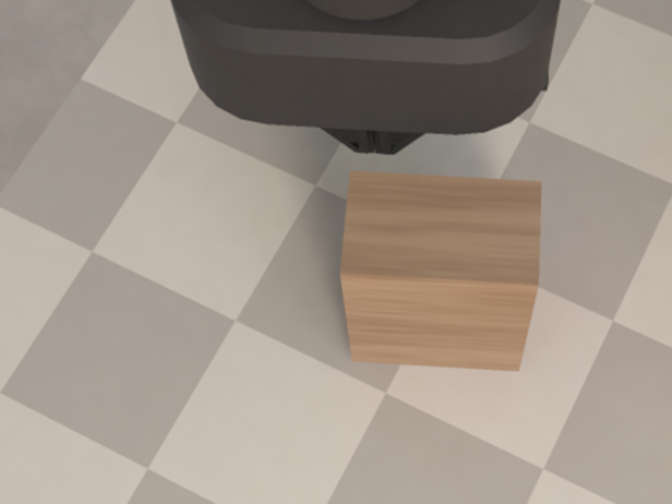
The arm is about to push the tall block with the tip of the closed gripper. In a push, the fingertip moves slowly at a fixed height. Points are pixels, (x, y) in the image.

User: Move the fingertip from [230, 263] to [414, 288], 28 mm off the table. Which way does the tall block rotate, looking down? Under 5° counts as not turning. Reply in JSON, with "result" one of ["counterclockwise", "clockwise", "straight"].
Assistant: {"result": "straight"}
